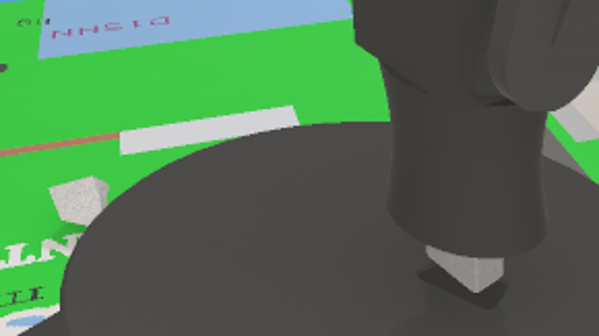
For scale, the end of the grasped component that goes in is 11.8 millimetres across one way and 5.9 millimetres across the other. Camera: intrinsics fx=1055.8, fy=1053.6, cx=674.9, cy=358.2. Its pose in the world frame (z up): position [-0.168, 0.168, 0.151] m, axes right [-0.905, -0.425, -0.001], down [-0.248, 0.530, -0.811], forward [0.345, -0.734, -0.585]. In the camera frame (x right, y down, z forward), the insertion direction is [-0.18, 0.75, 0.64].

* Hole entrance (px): (465, 280)
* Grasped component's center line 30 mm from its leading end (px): (466, 66)
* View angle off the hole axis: 53°
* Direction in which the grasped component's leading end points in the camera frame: [-0.12, 0.76, 0.63]
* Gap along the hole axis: 2 mm
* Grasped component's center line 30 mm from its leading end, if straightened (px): (479, 70)
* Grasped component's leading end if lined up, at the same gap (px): (466, 267)
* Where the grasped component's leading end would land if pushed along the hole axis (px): (466, 280)

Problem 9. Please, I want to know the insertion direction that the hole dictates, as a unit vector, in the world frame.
[0.20, 0.00, -0.98]

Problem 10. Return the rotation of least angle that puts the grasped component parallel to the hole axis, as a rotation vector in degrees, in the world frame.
[1, -3, 0]

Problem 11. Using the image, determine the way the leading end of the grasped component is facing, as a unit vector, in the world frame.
[0.14, -0.01, -0.99]

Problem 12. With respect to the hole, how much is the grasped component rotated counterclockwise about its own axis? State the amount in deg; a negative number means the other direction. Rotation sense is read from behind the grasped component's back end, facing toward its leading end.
-20

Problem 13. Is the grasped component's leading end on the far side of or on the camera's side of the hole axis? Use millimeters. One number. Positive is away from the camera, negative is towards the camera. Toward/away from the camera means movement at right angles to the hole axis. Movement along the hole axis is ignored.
0

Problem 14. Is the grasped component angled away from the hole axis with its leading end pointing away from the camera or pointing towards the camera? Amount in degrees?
Towards, 1°
